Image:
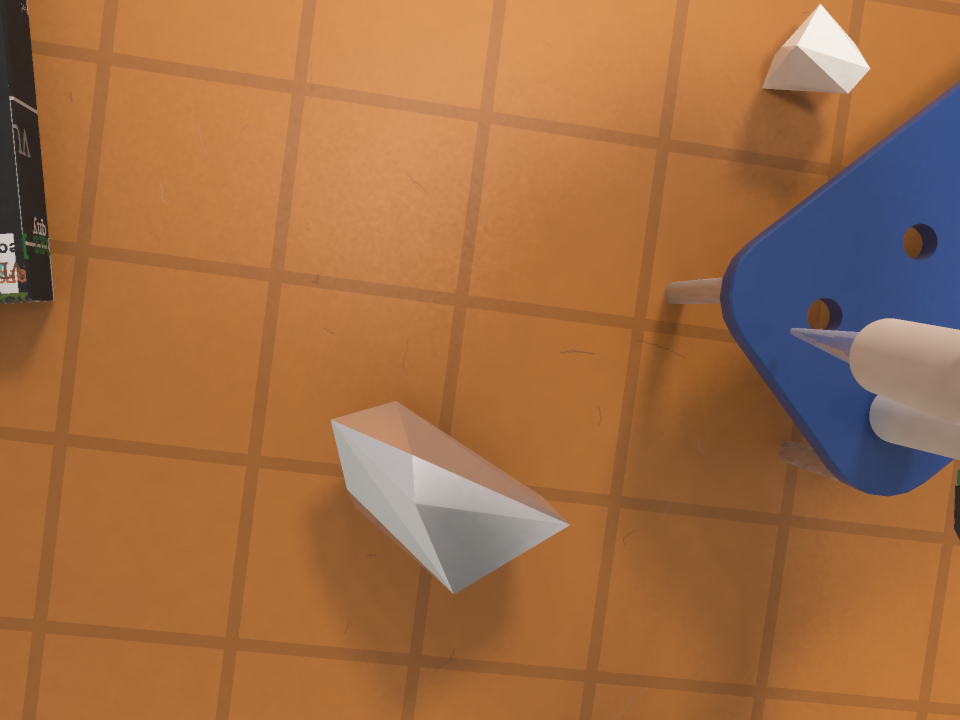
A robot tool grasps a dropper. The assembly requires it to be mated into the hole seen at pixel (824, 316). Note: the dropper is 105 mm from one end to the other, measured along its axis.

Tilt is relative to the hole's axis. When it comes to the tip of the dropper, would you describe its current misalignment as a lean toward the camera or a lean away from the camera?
Away
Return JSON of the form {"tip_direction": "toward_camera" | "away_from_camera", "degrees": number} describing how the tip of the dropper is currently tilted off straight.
{"tip_direction": "away_from_camera", "degrees": 6}
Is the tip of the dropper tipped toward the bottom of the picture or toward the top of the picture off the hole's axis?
up
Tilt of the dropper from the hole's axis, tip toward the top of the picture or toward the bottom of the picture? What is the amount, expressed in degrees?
4° up
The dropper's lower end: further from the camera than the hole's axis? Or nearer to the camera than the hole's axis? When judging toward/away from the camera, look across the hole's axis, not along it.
nearer
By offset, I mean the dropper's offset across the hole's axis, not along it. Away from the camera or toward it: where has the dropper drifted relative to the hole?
Toward it
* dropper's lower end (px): (793, 331)
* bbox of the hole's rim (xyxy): [807, 297, 842, 334]
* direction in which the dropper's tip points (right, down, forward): [0.01, -0.11, 0.99]
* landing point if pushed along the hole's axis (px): (781, 330)
